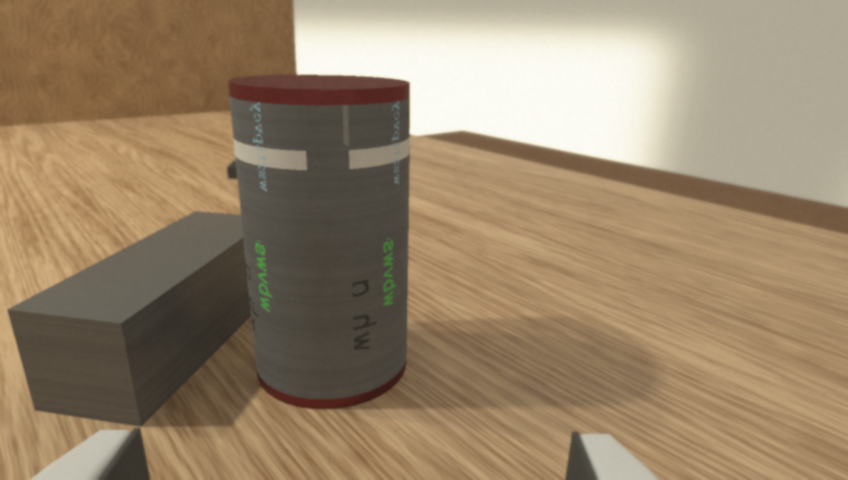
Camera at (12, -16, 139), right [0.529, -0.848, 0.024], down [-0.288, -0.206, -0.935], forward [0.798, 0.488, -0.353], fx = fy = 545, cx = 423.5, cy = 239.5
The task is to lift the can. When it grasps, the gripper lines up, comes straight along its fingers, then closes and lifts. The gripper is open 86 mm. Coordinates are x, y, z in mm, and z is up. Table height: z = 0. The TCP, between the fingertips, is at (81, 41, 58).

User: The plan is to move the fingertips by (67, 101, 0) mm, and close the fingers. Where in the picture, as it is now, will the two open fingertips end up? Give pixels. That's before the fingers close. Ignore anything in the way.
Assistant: (150, 248) and (370, 251)

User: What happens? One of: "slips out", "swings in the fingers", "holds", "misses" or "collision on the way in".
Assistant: collision on the way in
